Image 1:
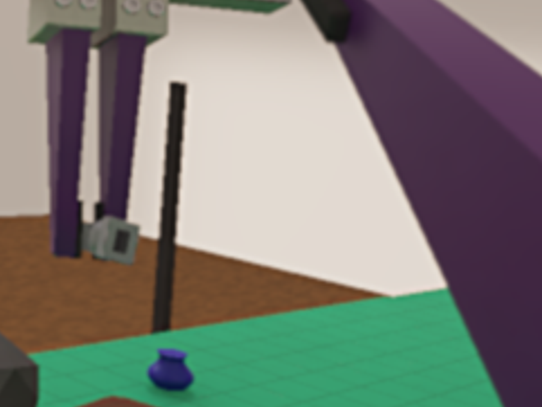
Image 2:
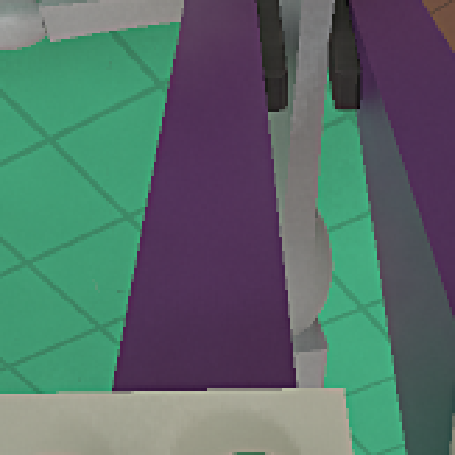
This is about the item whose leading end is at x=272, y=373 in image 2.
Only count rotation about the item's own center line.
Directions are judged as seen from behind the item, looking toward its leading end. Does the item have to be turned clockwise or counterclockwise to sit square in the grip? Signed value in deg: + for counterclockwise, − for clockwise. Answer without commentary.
-10
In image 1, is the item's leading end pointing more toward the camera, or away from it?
Toward
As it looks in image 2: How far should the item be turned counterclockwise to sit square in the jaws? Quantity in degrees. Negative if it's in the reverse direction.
-10
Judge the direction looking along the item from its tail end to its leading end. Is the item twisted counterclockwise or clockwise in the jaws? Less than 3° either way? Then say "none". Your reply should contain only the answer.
Counterclockwise
